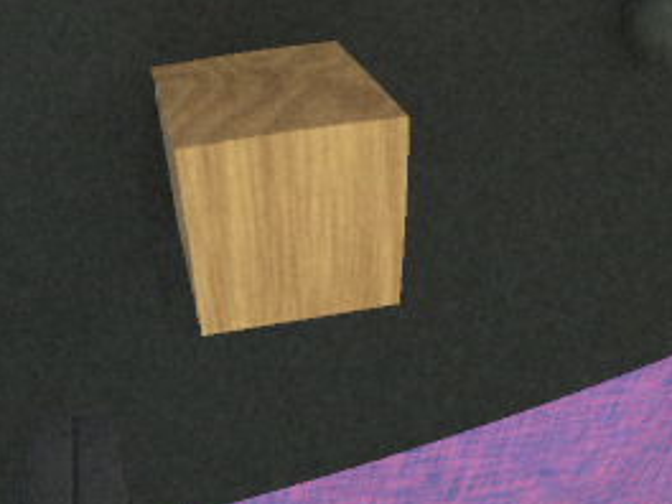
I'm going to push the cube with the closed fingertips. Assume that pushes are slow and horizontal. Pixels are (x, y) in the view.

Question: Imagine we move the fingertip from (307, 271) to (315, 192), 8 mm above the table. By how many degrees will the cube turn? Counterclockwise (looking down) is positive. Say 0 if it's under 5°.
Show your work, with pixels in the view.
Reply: In the view, it goes mostly up.
The center of mass is at (275, 179). Projected to the push's height, it's at (259, 147).
The push's line passes right of the center of mass.
Pushing up, right of the center of mass, turns it counterclockwise.
Answer: 9
